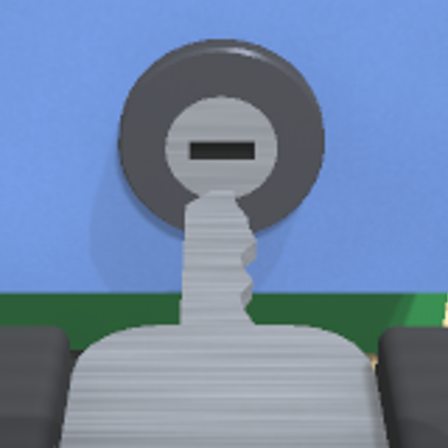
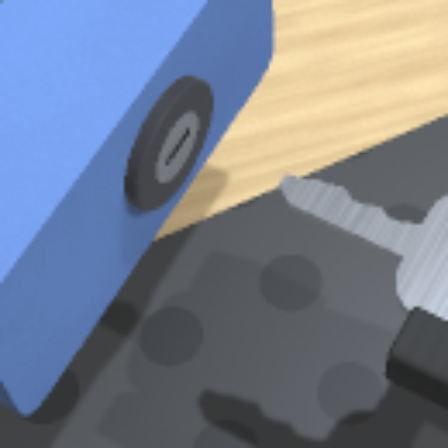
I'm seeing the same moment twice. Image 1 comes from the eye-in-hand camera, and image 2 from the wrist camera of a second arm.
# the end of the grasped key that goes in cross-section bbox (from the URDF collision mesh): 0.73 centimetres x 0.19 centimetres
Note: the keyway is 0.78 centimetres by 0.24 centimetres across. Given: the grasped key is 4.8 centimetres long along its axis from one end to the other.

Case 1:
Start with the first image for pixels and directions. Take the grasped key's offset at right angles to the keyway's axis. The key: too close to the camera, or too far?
Too close

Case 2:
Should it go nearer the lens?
No

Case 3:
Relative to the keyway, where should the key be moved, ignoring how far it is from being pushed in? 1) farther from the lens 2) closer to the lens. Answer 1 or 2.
1
